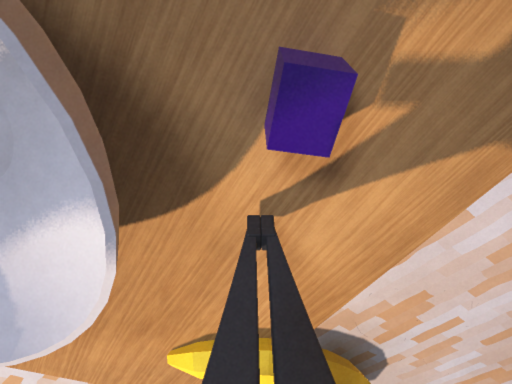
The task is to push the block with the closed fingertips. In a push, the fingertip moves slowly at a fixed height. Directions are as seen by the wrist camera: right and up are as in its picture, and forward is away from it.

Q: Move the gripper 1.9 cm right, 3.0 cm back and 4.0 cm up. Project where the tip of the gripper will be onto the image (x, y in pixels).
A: (308, 130)

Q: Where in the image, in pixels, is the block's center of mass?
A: (304, 102)

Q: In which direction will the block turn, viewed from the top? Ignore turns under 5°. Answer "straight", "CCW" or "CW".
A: CCW
